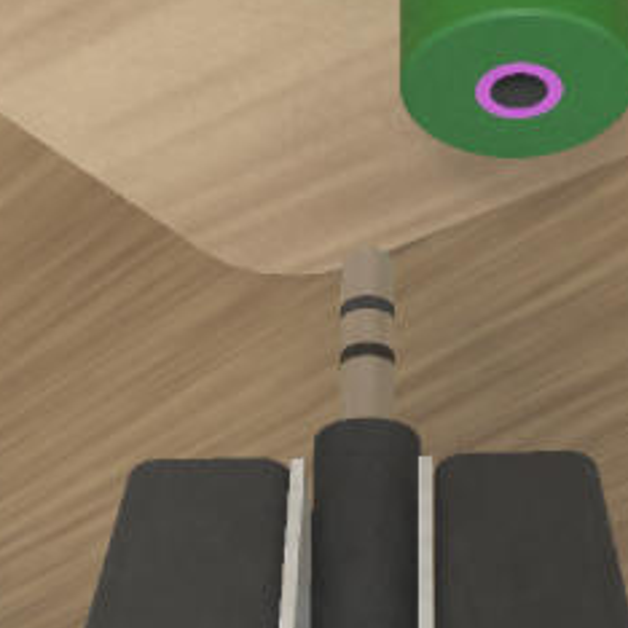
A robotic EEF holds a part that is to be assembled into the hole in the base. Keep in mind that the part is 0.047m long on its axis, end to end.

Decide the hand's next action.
Shift the part 10.6 mm to the right. Then slide it straight in.

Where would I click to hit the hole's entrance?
(519, 90)

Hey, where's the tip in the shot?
(368, 256)

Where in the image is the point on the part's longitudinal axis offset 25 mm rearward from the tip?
(366, 606)

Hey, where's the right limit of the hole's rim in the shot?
(548, 90)

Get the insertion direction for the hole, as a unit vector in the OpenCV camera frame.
[-0.02, -0.86, 0.51]

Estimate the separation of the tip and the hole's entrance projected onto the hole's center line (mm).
13.7 mm

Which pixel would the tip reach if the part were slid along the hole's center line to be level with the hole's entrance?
(368, 92)

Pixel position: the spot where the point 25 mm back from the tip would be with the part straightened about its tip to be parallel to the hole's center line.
(366, 606)
